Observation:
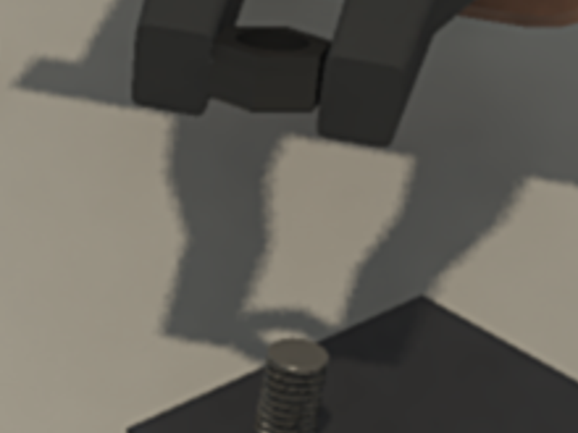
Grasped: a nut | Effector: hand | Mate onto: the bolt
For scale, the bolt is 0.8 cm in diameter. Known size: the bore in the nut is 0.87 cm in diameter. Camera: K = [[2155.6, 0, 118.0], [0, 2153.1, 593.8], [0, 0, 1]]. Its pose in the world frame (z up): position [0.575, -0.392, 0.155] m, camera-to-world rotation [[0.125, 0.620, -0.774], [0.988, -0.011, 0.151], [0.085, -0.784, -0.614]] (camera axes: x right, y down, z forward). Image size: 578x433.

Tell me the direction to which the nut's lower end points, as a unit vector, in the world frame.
[0.15, 0.00, -0.99]
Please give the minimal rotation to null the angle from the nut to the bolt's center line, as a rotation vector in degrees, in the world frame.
[0, 9, 0]
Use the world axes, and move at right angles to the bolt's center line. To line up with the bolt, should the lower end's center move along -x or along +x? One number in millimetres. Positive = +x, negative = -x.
+7
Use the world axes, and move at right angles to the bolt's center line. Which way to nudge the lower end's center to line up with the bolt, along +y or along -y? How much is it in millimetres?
7 mm +y
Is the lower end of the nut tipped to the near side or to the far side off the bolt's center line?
near side
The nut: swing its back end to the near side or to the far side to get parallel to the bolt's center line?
near side
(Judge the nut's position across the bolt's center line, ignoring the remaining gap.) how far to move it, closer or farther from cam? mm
closer, 5 mm
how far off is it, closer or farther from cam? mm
farther, 5 mm
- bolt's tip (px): (298, 353)
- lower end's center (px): (266, 97)
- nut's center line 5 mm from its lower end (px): (270, 55)
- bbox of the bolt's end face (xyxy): [267, 336, 328, 369]
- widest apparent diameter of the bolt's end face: 61 px
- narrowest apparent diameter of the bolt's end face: 31 px
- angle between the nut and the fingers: 74 deg
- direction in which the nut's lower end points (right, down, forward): [-0.07, 0.87, 0.49]
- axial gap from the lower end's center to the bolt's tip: 31 mm
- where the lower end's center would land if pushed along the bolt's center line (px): (235, 324)
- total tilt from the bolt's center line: 9 deg
